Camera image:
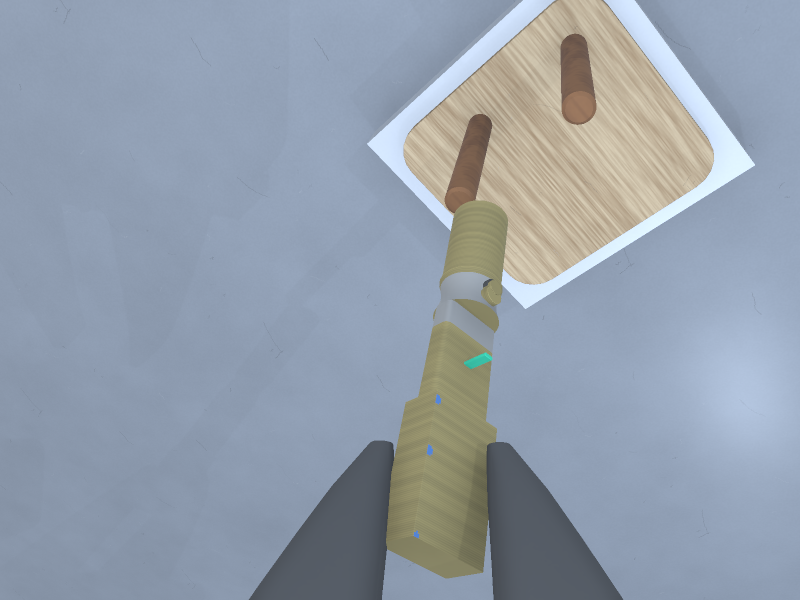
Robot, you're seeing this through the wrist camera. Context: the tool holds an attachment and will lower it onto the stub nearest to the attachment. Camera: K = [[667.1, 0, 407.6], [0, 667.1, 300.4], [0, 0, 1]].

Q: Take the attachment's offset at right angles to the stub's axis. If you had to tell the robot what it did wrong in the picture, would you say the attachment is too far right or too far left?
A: I'd say it's too far right.
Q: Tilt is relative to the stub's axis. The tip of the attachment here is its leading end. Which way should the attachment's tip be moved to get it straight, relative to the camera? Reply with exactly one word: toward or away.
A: away
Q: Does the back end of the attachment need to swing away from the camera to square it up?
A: No
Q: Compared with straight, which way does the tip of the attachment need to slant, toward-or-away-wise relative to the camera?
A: Away from the camera
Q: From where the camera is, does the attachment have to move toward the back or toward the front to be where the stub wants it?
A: front
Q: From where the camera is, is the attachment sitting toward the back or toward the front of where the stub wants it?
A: back
